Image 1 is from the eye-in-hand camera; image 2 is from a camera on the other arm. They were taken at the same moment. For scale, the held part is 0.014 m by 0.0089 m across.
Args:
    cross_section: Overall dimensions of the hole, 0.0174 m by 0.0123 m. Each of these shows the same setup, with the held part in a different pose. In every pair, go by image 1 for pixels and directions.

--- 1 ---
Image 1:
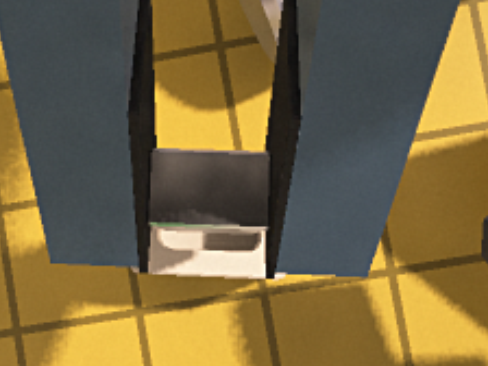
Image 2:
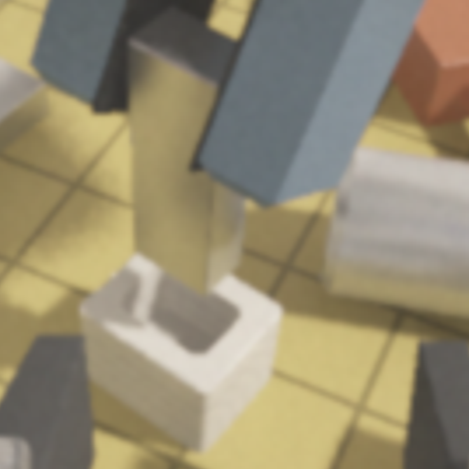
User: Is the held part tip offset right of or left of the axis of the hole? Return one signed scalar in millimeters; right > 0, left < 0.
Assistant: -0.1
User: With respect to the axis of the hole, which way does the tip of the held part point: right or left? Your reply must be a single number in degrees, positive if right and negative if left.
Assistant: 0
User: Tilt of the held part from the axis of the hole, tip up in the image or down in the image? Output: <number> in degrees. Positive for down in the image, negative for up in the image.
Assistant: 0
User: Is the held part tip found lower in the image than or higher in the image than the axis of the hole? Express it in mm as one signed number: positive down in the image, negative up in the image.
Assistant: -1.1
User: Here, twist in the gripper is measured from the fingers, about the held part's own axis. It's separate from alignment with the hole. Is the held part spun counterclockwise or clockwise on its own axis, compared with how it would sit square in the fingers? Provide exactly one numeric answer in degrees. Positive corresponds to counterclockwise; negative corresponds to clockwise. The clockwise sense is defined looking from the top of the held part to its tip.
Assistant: 0
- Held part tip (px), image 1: (209, 203)
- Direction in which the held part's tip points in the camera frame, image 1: [0.10, 0.07, 0.99]
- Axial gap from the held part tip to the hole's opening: 11.3 mm

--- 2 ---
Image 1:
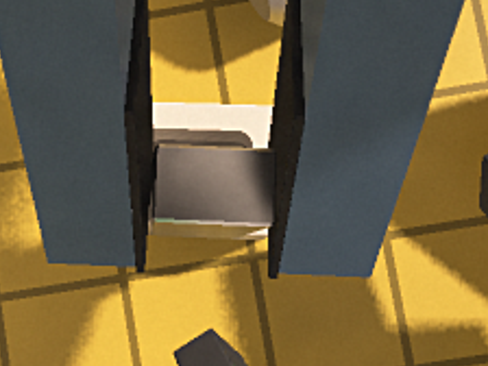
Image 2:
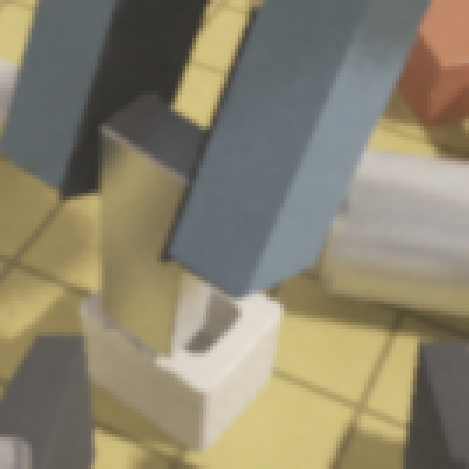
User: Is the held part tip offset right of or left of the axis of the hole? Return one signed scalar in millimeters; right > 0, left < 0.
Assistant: -0.6
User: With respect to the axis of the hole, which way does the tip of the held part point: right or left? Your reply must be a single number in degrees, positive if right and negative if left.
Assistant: -4
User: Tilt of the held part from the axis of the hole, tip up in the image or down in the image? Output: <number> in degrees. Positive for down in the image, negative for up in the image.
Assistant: 0
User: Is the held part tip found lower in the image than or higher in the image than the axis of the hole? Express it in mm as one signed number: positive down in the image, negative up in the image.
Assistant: 6.9
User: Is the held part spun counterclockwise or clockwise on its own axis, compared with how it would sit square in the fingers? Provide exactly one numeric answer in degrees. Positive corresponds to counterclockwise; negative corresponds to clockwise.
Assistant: 0
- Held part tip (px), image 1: (193, 208)
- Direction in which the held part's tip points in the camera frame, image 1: [0.02, 0.10, 0.99]
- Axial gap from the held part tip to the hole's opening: 4.3 mm
